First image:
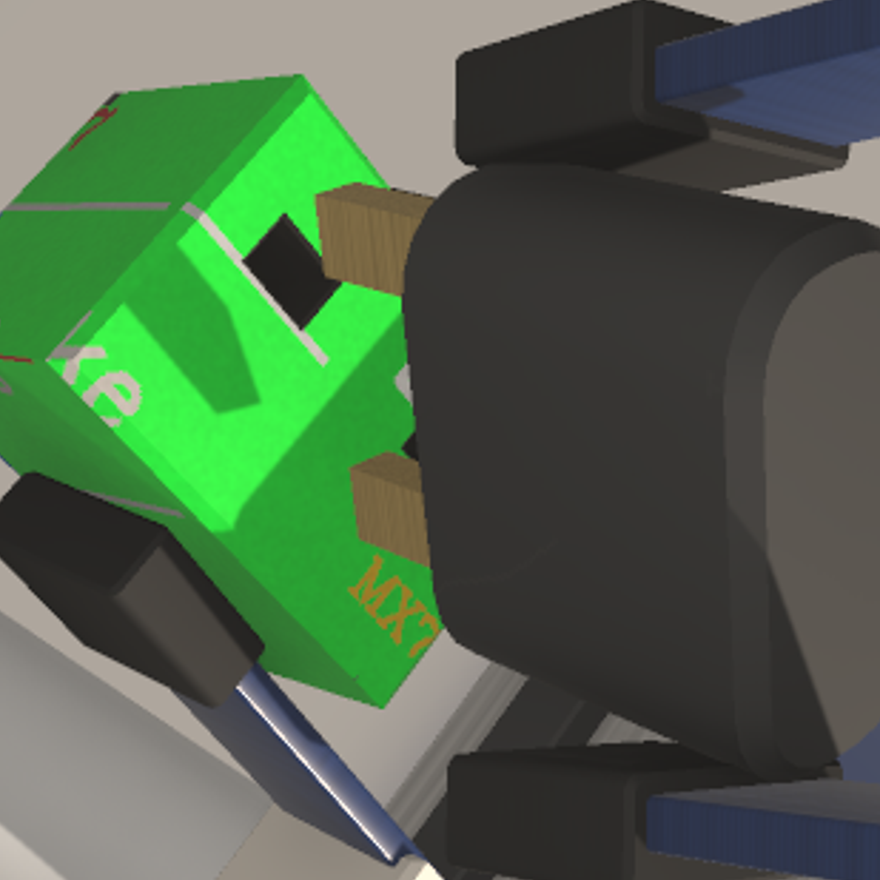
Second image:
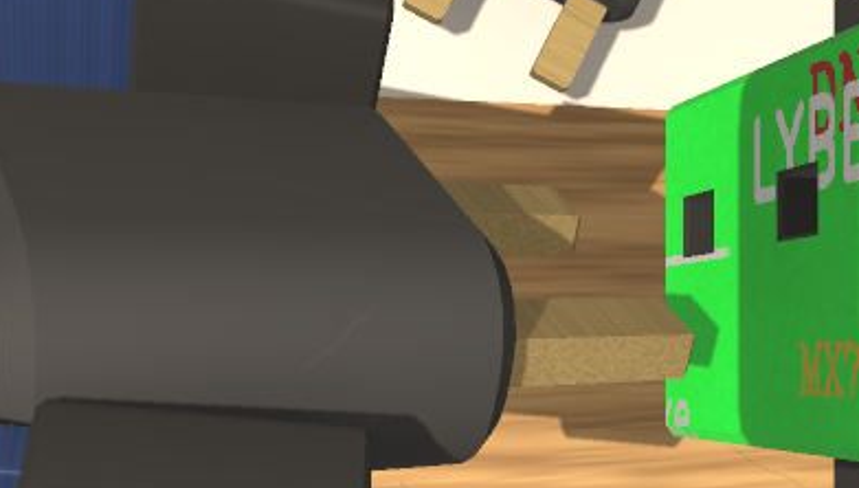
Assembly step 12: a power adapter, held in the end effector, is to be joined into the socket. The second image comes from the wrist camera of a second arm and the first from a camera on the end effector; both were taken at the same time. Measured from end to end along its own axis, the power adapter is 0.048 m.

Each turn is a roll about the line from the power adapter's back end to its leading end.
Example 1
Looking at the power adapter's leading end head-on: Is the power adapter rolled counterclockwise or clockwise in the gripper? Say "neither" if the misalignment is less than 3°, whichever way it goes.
clockwise
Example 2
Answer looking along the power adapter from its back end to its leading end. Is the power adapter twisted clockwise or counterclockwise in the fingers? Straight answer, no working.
counterclockwise
